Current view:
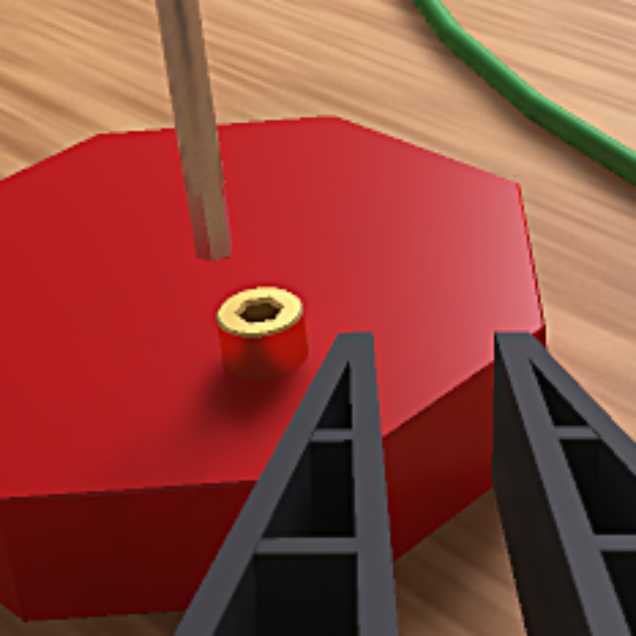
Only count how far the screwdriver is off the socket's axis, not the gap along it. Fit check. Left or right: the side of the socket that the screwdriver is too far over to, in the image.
Left
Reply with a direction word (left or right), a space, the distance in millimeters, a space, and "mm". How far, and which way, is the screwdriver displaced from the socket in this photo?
left 4.6 mm
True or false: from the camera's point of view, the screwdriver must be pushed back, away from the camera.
False
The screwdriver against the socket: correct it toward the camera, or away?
toward the camera
